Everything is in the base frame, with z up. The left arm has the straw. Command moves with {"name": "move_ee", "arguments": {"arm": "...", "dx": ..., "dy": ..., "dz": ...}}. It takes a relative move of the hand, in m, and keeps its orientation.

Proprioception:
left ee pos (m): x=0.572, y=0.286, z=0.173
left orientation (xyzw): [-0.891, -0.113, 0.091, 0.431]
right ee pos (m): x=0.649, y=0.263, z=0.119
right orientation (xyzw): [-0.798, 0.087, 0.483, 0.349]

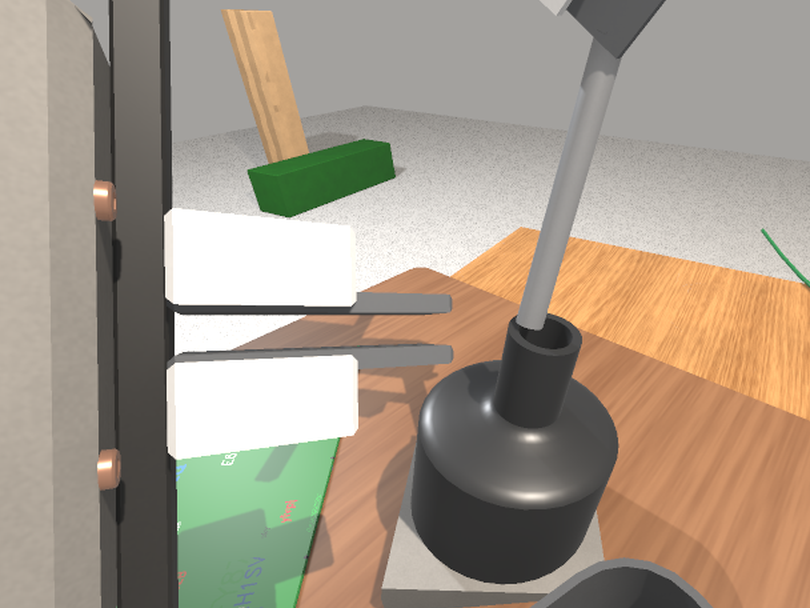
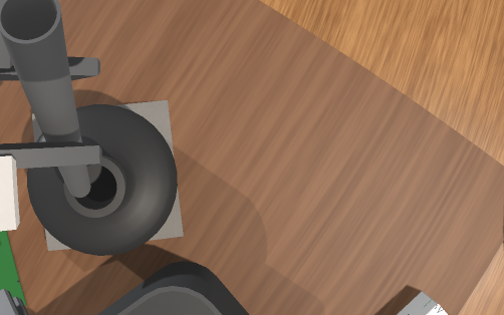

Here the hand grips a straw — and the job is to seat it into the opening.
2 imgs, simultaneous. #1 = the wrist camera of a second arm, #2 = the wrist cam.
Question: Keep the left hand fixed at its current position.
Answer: {"name": "move_ee", "arguments": {"arm": "left", "dx": 0.000, "dy": 0.000, "dz": 0.000}}
